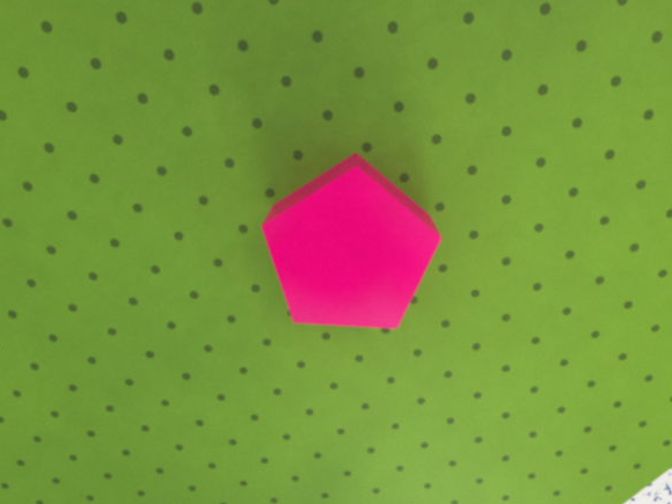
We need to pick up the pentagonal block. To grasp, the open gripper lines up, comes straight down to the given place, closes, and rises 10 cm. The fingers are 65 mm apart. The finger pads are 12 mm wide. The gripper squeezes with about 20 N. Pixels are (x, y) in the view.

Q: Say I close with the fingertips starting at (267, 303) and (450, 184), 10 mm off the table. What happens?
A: It's held firmly, and lifts cleanly.
